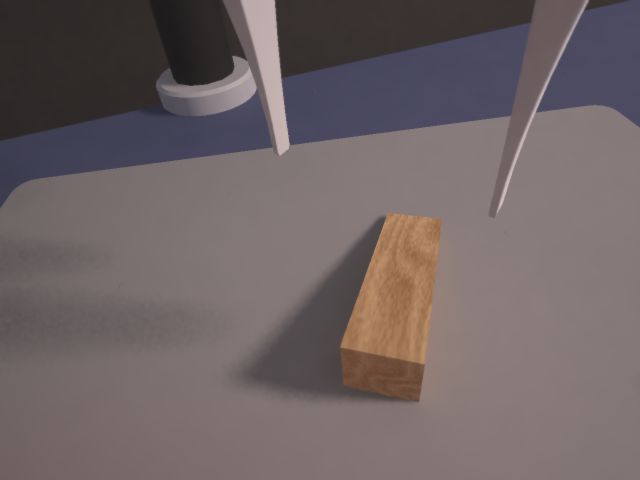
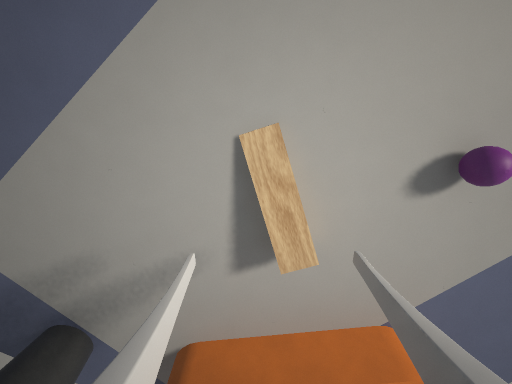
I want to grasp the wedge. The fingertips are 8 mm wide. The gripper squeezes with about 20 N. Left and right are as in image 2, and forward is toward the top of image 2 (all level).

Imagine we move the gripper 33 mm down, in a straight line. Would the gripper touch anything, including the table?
No

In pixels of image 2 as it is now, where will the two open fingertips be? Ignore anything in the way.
(207, 229) and (333, 227)

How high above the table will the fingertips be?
40 mm

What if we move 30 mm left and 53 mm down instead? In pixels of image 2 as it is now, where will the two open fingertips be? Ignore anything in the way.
(174, 216) and (286, 214)

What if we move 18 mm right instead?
(228, 258) and (385, 256)

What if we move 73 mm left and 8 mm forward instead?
(57, 246) and (220, 243)
